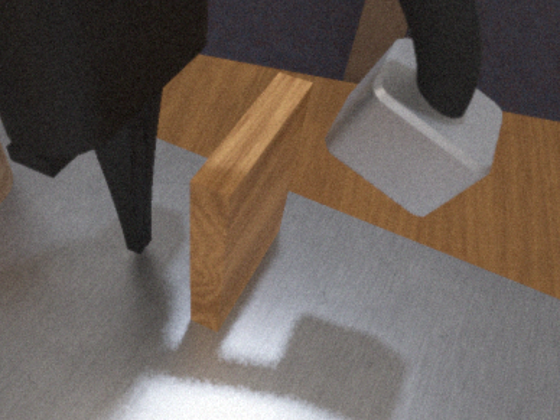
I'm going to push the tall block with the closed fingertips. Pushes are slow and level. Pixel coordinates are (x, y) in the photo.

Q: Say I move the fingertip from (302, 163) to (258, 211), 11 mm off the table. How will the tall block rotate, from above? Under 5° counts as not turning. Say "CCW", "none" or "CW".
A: none
